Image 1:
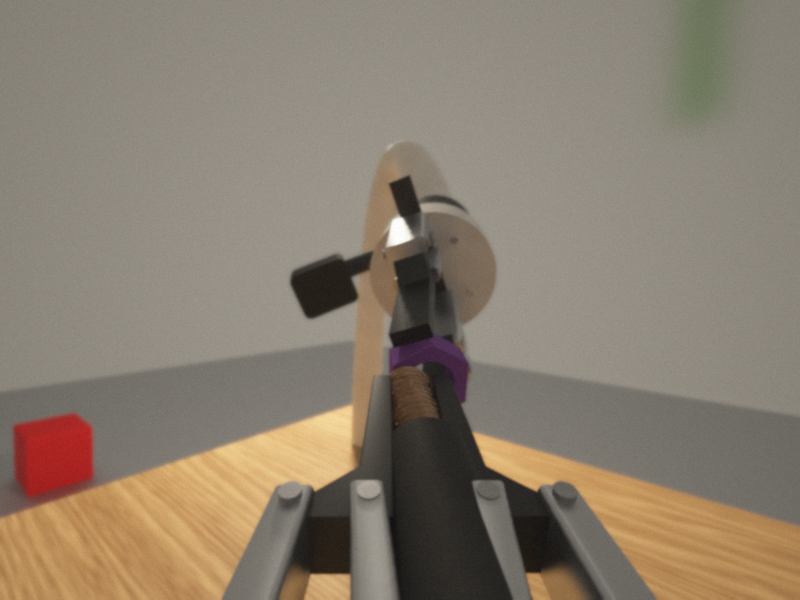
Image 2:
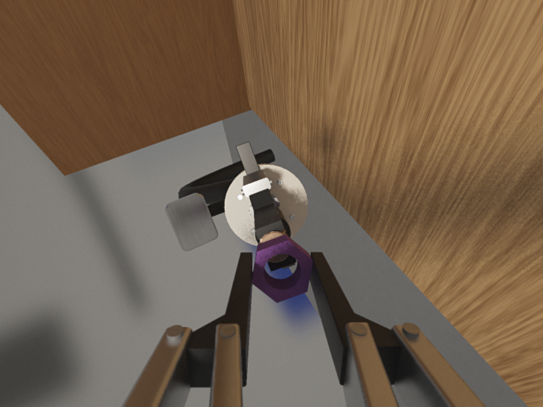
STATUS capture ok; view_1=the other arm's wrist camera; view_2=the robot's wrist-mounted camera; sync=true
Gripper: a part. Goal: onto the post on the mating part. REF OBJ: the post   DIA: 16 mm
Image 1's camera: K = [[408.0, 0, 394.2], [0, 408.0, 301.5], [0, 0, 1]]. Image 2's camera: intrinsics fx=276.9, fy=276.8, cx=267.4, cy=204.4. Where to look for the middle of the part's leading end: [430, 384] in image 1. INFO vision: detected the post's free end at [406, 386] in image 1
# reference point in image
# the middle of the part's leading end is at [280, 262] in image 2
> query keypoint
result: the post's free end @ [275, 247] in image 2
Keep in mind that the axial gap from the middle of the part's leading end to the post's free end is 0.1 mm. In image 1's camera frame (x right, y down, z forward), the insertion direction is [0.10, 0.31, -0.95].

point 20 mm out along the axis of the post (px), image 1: [399, 360]
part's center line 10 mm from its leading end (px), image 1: [425, 370]
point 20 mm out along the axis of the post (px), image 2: [277, 259]
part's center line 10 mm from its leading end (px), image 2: [281, 269]
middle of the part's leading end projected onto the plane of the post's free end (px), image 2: [280, 262]
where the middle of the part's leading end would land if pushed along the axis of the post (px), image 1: [430, 384]
